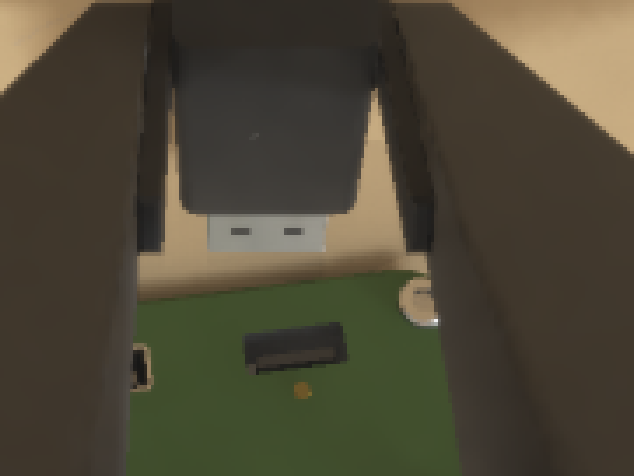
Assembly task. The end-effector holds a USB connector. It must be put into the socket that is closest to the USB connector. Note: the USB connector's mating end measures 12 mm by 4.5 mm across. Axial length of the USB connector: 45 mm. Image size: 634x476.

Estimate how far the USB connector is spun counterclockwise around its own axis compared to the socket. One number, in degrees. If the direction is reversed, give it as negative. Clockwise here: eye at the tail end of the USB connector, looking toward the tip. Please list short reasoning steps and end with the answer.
Across its tip, its midline runs from [207, 232] to [322, 231]
Matched to the socket, that would run from [207, 239] to [322, 224]
So it's rolled about 7° clockwise
=> -7
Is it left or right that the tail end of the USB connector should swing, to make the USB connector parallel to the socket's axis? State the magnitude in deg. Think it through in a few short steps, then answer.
Tip at [265, 232]
30 mm back along its center line: [271, 97]
If it were straight, that would be at [271, 97]
The difference has a component of 0.0 px left
At about 11.29 px/mm, that's 0.0 / 11.29 = 0.0 mm
Its tail end leans asin(0.0 / 30) = 0° that way
=> 0 degrees
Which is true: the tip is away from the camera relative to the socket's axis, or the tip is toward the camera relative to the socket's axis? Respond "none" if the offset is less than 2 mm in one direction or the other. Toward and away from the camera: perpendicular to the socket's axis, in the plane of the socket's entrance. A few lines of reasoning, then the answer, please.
Tip at [265, 232], socket at [295, 347]
Gap along the axis ≈ 38.5 mm
Pushed straight in, it lands at [259, 355]
Its miss has a component of 10.9 px toward the camera
Scale that way ≈ 7.94 px/mm
Offset = 10.9 / 7.94 = 1.4 mm
=> none
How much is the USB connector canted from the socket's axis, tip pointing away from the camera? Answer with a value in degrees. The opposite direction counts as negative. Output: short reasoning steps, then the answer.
Tip at [265, 232]
30 mm back along its center line: [271, 97]
If it were straight, that would be at [271, 97]
The difference has a component of 0.0 px away from the camera
At about 10.07 px/mm, that's 0.0 / 10.07 = 0.0 mm
Its tail end leans asin(0.0 / 30) = 0° that way
=> 0
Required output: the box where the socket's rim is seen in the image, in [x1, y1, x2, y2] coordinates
[241, 321, 349, 375]
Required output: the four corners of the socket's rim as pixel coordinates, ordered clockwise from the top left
[241, 334], [342, 321], [349, 361], [247, 375]
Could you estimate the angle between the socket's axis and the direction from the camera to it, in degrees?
19 degrees
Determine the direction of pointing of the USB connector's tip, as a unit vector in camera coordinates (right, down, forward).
[0.01, 0.57, 0.82]
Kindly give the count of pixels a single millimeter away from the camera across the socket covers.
7.9
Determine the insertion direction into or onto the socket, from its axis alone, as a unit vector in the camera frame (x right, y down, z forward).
[0.01, 0.57, 0.82]
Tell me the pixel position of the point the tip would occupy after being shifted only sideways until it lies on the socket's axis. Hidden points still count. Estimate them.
[307, 223]
